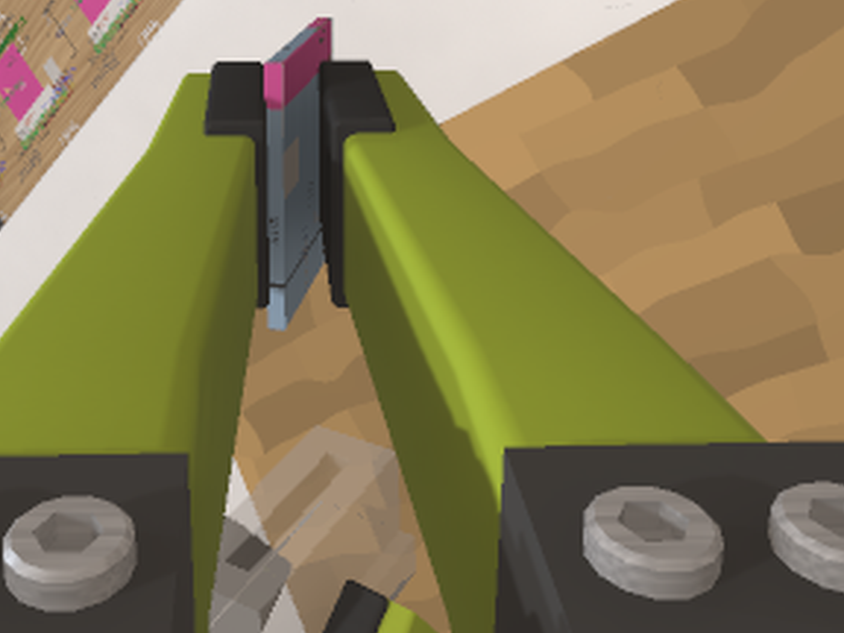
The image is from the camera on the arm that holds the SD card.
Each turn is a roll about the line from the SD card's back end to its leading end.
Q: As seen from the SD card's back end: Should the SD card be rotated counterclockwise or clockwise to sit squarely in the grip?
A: Counterclockwise

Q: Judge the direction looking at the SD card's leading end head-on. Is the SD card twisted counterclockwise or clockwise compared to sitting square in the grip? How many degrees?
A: 17° counterclockwise
